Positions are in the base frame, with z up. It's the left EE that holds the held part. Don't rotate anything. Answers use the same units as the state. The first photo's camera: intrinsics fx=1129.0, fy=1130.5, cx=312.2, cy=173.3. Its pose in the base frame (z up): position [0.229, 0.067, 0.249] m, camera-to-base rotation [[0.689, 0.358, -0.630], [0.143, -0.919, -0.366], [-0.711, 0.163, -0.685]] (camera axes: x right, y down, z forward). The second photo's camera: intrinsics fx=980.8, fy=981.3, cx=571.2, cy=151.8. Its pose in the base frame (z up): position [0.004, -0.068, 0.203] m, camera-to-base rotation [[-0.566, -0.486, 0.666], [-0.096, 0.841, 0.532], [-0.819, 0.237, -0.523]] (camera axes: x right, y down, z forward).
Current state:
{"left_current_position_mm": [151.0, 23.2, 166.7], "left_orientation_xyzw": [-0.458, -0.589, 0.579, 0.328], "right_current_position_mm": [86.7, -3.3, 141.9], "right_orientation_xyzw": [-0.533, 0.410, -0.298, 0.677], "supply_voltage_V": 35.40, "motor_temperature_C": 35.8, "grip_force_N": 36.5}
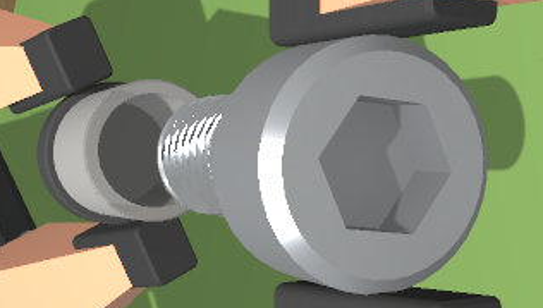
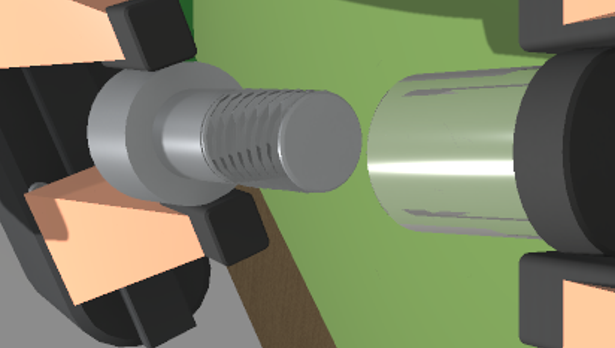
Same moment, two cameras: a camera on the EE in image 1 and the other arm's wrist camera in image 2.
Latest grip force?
36.5 N
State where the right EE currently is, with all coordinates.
[86.7, -3.3, 141.9]
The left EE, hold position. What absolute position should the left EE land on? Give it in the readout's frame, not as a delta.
[151.0, 23.2, 166.7]
